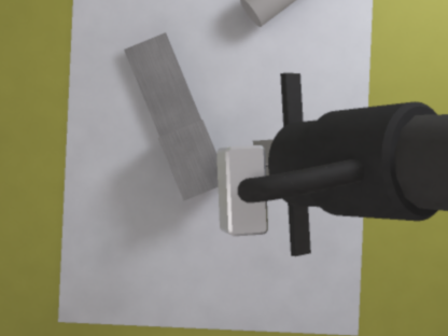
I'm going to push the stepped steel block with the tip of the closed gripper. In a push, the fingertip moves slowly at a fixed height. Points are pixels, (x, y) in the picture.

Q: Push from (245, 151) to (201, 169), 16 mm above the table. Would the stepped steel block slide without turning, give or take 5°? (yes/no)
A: no
